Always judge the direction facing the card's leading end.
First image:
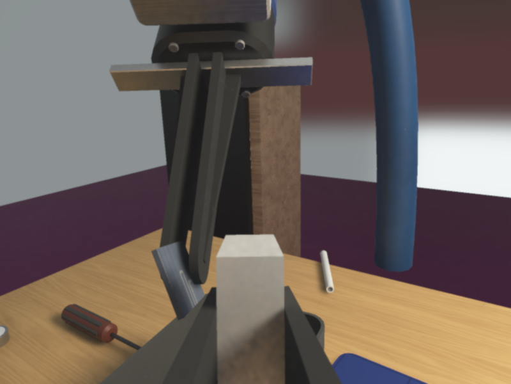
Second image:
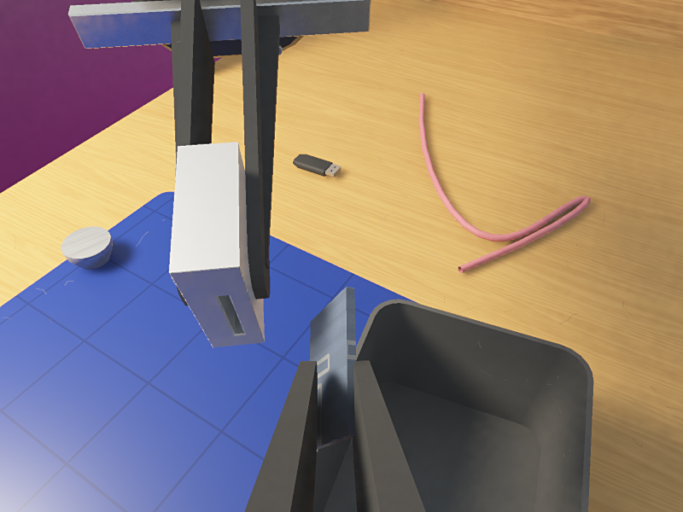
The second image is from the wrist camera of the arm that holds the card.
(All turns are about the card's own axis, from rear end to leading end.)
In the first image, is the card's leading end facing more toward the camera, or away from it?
toward
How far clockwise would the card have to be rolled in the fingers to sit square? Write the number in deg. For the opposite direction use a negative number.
+22
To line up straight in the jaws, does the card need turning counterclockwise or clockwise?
clockwise
